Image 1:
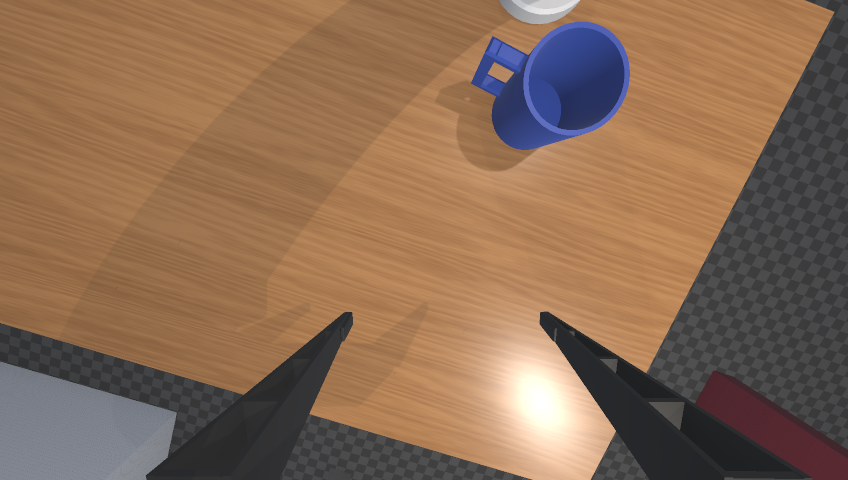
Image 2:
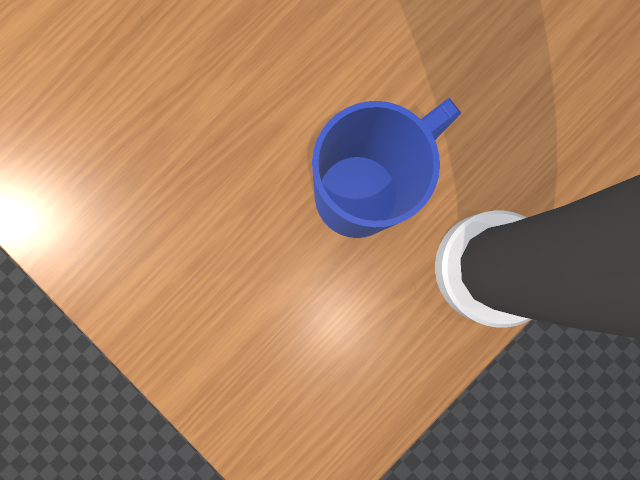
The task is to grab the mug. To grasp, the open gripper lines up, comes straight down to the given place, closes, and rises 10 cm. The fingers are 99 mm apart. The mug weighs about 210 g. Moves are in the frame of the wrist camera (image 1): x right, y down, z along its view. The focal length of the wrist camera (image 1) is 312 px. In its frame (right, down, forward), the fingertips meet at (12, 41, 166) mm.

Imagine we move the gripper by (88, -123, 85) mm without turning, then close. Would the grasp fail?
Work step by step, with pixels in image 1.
Open fingertips: (485, 139) and (609, 138)
Their height above the table: 62 mm
Way in: clear.
The fingers overlap it by 40 mm from their tips.
They meet a corner or a slope.
That's too steep for friction to hold.
Answer: Yes.

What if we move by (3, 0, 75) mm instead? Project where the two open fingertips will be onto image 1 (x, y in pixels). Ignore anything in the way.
(378, 293) and (507, 293)

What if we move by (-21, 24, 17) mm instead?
(323, 350) and (491, 350)

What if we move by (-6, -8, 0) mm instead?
(341, 302) and (528, 302)

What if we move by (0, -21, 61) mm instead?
(372, 268) and (508, 268)

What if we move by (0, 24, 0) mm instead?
(353, 362) and (539, 362)

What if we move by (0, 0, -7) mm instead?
(349, 321) and (544, 321)

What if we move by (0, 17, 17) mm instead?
(359, 338) and (528, 338)

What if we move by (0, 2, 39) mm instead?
(366, 306) and (517, 305)
